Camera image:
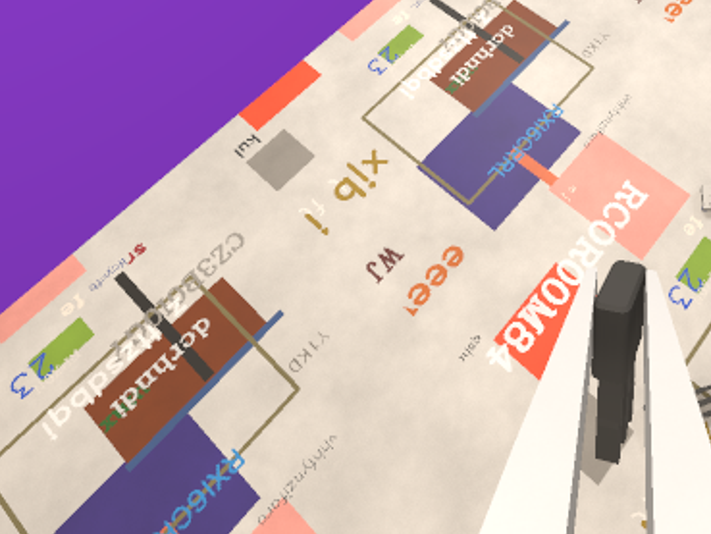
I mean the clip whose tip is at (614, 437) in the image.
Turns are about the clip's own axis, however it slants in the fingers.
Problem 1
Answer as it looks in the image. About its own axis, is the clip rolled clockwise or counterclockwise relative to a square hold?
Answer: Clockwise
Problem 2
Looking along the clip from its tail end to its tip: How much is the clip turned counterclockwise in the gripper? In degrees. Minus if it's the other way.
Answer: -13
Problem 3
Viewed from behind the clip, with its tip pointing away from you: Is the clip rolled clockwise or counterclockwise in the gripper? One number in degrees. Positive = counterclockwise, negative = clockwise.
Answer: -13
